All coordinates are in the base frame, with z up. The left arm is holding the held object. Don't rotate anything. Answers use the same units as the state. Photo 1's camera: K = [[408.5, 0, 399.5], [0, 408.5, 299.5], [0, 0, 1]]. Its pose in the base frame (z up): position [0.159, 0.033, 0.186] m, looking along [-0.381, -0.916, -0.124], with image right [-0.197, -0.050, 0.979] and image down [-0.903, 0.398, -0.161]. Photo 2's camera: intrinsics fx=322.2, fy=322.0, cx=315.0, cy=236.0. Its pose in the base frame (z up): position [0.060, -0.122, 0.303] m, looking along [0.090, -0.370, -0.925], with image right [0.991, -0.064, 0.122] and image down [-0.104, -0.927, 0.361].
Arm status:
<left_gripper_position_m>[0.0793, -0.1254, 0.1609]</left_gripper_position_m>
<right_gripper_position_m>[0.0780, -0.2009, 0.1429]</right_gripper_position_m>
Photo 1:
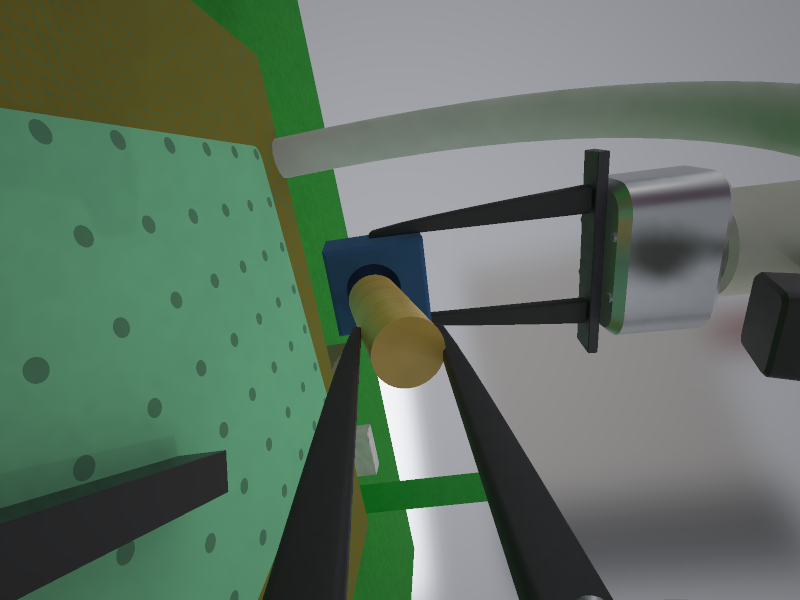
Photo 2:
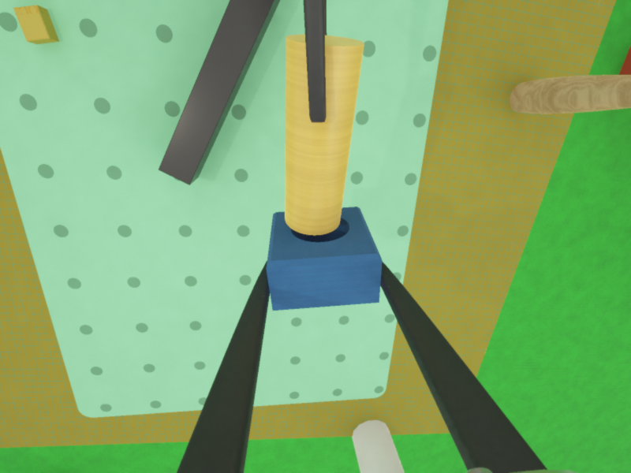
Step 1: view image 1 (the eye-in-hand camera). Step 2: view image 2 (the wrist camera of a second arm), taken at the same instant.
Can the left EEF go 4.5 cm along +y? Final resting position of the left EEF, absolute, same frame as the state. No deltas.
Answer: [0.0793, -0.0804, 0.1609]
